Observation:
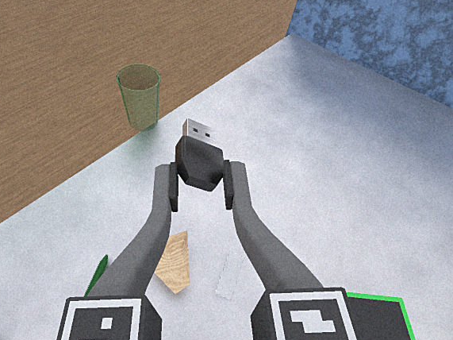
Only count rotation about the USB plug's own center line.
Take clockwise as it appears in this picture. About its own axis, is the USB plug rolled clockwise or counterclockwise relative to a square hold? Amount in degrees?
Clockwise, 30.6 degrees
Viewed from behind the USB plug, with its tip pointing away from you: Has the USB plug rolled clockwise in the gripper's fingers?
Yes
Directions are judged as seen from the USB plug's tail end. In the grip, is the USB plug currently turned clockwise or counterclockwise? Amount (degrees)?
Clockwise, 30.6 degrees
